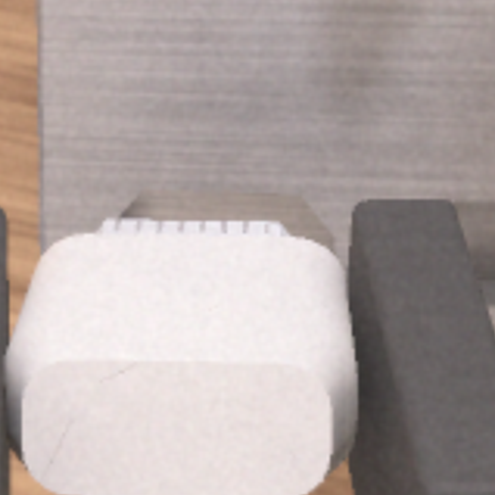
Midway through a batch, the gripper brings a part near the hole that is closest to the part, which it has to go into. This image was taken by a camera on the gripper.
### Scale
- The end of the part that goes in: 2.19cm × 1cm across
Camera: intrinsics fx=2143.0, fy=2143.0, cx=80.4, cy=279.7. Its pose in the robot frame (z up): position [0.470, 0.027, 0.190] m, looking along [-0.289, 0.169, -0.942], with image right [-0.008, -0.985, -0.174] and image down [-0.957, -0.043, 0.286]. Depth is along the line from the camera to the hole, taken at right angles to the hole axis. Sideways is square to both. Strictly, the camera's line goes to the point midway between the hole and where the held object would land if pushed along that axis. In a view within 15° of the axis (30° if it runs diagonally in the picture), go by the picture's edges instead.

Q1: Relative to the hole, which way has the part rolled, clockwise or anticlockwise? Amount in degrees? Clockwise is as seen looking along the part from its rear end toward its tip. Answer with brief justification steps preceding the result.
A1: Across its tip, its midline runs from (70, 271) to (315, 275)
Matched to the hole, that would run from (70, 271) to (315, 275)
So it's rolled about 0°
Answer: 0°

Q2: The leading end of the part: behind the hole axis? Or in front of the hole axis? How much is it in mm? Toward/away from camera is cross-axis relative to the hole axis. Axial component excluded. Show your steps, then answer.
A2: Tip at (192, 273), hole at (220, 243)
Gap along the axis ≈ 22.9 mm
Pushed straight in, it lands at (220, 208)
Its miss has a component of 32.1 px toward the viewer
Scale that way ≈ 9.62 px/mm
Offset = 32.1 / 9.62 = 3.3 mm
Answer: 3.3 mm in front

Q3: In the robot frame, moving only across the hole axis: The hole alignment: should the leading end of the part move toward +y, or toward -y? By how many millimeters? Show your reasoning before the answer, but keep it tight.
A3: Move to the right ≈ 1.4 mm, along [-0.37, -0.93, 0.00]
Move away from the viewer ≈ 3.3 mm, along [-0.93, 0.37, 0.00]
y: 1.4 × -0.93 + 3.3 × 0.37 = -0.1 mm
Answer: 0.1 mm -y

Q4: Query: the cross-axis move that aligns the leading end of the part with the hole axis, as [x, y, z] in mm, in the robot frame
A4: [-3.6, 0.0, 0.0]

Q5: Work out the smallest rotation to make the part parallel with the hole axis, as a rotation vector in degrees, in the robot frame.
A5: [-5, 0, 0]

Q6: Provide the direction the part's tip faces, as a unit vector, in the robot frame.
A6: [0.00, 0.09, -1.00]

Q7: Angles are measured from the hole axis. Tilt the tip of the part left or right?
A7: Right

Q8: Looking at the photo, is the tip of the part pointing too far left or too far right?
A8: It's pointing too far left.
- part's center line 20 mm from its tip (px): (184, 345)
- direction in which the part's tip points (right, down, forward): [0.08, -0.29, 0.95]
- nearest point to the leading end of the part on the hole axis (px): (192, 312)
